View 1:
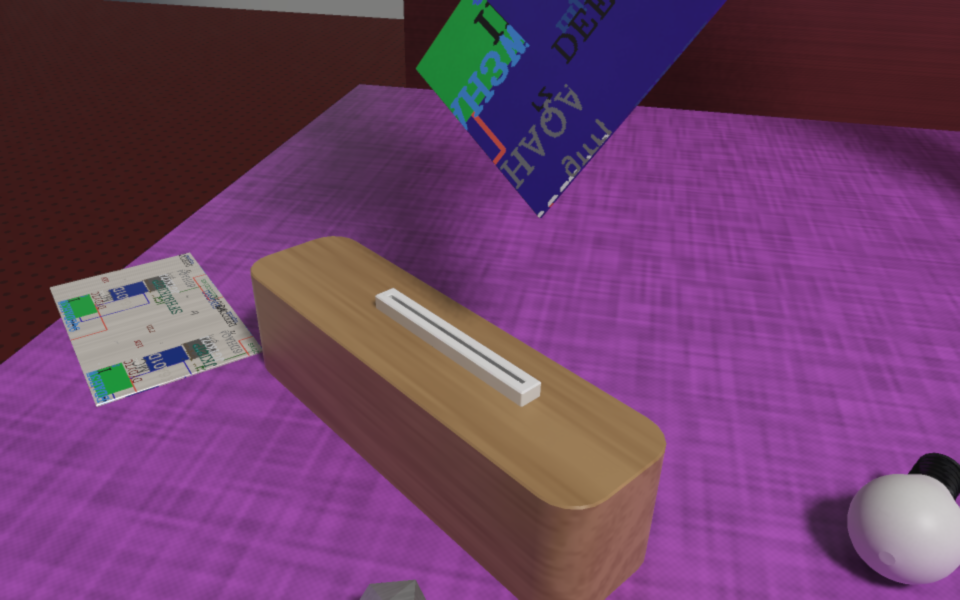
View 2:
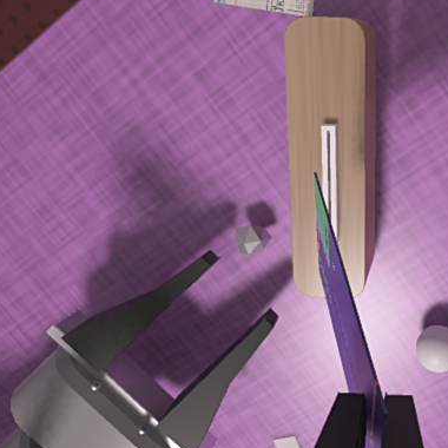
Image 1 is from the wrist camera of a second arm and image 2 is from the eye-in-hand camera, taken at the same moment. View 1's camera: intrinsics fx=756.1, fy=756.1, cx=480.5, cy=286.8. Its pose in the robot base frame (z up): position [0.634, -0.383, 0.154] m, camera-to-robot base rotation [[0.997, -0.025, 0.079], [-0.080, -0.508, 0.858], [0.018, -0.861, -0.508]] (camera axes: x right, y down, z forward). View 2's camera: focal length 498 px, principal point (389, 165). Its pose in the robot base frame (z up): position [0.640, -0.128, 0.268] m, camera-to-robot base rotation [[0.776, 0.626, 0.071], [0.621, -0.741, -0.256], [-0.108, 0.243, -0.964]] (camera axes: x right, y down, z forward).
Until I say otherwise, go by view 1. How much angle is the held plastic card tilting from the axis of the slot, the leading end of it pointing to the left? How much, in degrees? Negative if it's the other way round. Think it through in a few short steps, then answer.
Leading end at (474, 139)
30 mm back along its center line: (553, 34)
If it were straight, that would be at (476, 6)
The difference has a component of 77.4 px to the right
At about 4.58 px/mm, that's 77.4 / 4.58 = 16.9 mm
Its tail end leans asin(16.9 / 30) = 34° that way, so its leading end points to the left
So: 34
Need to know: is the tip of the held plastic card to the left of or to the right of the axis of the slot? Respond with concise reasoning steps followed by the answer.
Leading end at (474, 139), slot at (451, 334)
Gap along the axis ≈ 52.4 mm
Pushed straight in, it lands at (471, 324)
Its miss has a component of 20.5 px to the right
Scale that way ≈ 3.72 px/mm
Offset = 20.5 / 3.72 = 5.5 mm
So: Right
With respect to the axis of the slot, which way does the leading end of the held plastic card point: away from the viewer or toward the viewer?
Away
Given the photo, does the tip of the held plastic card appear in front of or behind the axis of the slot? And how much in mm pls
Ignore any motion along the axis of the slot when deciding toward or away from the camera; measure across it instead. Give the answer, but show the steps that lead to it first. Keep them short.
View 1: leading end at (474, 139), slot at (451, 334)
View 2: leading end at (317, 225), slot at (329, 186)
Let g be the gap along the axis, d the offset away from view 1's camera, and s the offset to the right in view 1
s ≈ 5.5 mm
In view 1 it looks 46.1 mm out along the axis: 0.83 g + 0.56 d - 0.01 s = 46.1
In view 2 it looks 14.6 mm out along the axis: 0.36 g - 0.93 d + 0.07 s = 14.6
Solving: g = 52.3 mm, d = 4.9 mm
So: Behind, 4.9 mm
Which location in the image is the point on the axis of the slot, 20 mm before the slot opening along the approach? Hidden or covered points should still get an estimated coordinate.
(451, 269)
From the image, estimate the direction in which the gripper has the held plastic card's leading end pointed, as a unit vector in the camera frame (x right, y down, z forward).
[-0.58, 0.68, 0.45]
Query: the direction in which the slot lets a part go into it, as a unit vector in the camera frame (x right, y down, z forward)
[-0.02, 0.86, 0.51]
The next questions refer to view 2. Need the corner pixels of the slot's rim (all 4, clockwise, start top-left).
(327, 133), (329, 133), (331, 236), (328, 236)
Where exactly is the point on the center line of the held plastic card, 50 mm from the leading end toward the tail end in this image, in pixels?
(348, 339)
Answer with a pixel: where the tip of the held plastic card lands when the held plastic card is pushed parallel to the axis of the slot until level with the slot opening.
(344, 186)
